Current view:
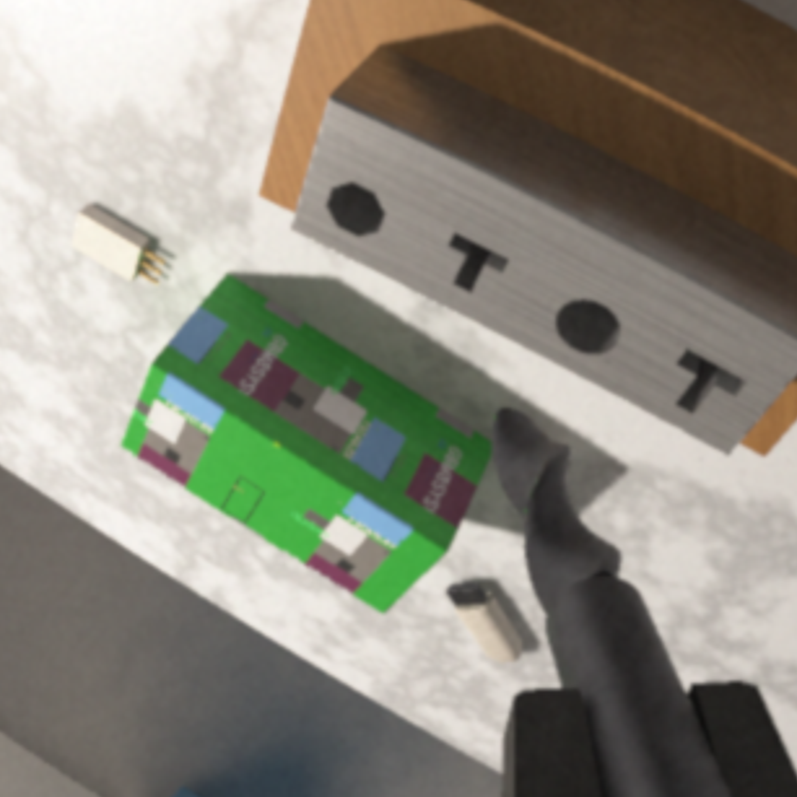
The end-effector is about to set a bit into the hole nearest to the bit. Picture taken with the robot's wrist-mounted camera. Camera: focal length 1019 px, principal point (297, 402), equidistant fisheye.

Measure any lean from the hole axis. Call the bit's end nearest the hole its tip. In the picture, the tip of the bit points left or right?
left
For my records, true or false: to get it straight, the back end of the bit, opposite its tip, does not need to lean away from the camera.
False
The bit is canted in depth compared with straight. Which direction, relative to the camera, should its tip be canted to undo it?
Toward the camera
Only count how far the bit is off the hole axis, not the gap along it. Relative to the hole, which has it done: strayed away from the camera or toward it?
toward
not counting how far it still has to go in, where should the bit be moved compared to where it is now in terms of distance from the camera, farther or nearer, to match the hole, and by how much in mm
farther, 3.1 mm
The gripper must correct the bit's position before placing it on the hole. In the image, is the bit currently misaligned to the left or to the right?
To the left
